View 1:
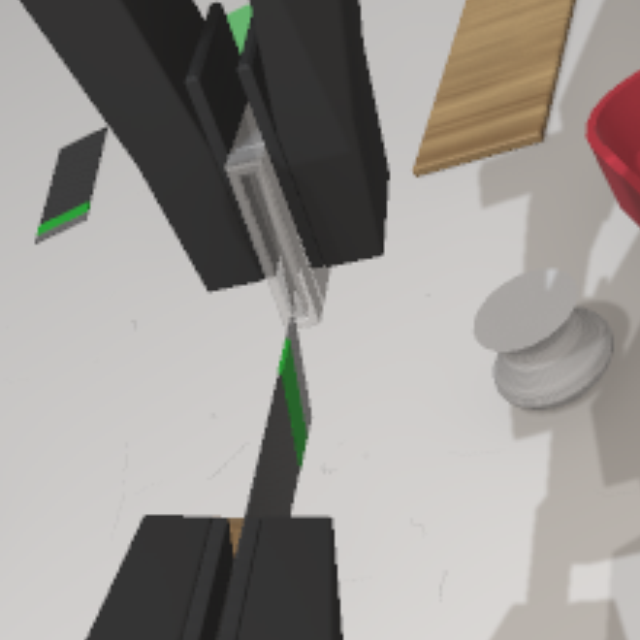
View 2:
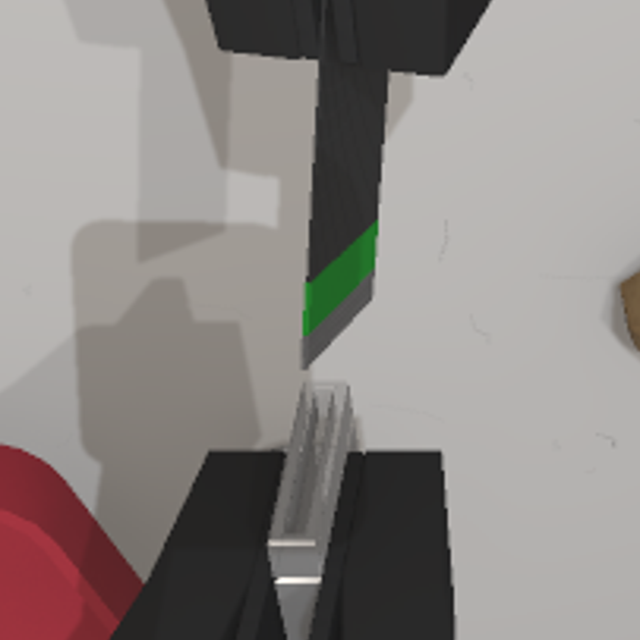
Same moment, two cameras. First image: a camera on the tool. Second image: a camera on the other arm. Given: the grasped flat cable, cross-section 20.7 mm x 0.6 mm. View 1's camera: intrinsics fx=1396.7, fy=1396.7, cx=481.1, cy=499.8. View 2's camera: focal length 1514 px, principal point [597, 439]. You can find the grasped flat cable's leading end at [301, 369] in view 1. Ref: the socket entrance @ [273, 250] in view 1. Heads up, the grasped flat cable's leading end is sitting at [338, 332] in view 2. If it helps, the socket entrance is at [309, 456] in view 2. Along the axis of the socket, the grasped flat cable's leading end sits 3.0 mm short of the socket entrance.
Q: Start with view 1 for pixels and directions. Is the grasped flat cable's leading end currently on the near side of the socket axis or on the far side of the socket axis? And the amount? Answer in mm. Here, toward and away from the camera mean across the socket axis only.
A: far side, 15 mm
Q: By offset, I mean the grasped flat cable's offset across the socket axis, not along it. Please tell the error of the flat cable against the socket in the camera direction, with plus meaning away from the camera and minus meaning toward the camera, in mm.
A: +15 mm
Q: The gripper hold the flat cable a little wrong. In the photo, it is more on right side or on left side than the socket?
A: Right side
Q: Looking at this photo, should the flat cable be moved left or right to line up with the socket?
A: It should be moved left.
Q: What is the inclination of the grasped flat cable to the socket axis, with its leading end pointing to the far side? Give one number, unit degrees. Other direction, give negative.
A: -16
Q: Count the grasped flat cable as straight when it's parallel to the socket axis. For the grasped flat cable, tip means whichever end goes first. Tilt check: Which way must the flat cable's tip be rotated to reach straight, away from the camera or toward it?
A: The tip must be rotated 16° away from the camera.
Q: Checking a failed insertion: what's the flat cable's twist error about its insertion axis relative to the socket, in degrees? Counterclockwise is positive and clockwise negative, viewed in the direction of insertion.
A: -13°
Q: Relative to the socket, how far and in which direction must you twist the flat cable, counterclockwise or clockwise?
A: Twist it 13° counterclockwise.
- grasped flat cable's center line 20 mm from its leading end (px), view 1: [276, 482]
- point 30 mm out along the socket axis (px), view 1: [242, 372]
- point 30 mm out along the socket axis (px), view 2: [266, 218]
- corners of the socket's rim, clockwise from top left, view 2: [314, 387], [332, 387], [303, 532], [284, 532]
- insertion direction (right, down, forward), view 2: [0.00, 0.73, 0.68]
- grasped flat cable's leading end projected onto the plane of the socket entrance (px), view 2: [341, 352]
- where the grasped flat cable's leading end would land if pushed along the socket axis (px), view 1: [304, 357]
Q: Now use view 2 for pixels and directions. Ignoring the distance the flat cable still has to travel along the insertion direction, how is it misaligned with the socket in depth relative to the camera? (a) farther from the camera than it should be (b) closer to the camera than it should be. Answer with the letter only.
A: a
